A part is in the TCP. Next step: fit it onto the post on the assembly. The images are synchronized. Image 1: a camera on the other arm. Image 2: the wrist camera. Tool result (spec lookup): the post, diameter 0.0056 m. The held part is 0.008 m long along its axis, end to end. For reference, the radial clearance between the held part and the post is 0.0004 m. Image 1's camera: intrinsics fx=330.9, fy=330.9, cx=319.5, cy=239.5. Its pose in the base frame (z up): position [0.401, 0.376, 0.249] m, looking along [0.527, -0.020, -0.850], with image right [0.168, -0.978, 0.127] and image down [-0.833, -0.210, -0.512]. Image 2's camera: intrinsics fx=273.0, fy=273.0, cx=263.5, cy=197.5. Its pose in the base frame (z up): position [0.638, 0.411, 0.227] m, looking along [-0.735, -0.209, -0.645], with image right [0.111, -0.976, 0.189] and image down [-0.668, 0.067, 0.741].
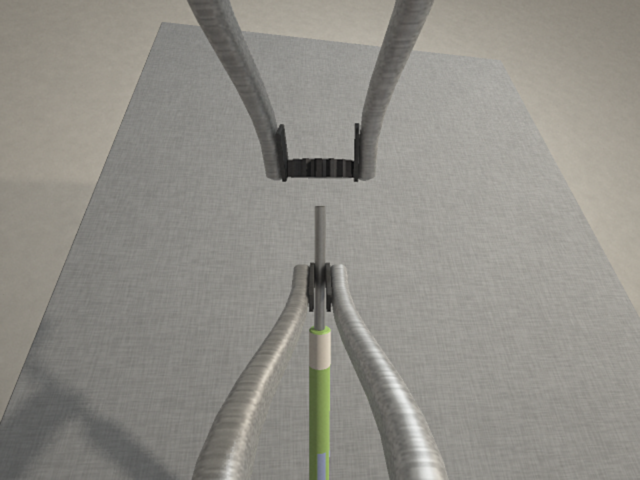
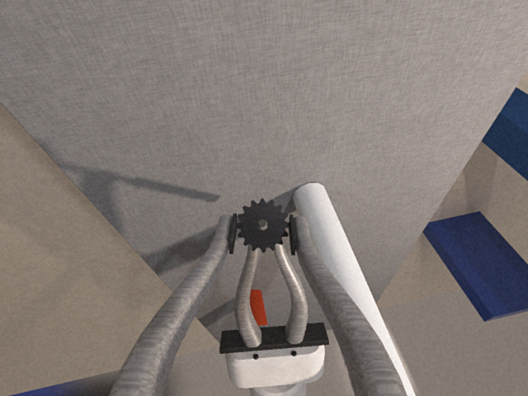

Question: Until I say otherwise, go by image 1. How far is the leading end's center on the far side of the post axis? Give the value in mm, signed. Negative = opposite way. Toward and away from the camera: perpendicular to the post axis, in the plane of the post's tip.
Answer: 0.2
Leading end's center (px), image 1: (320, 177)
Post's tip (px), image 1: (320, 205)
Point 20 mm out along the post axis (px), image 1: (320, 162)
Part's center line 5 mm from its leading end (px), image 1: (320, 166)
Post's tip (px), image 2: (263, 222)
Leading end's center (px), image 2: (262, 224)
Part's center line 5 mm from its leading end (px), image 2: (262, 225)
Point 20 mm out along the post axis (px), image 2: (263, 225)
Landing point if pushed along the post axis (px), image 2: (262, 222)
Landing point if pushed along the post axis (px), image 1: (320, 205)
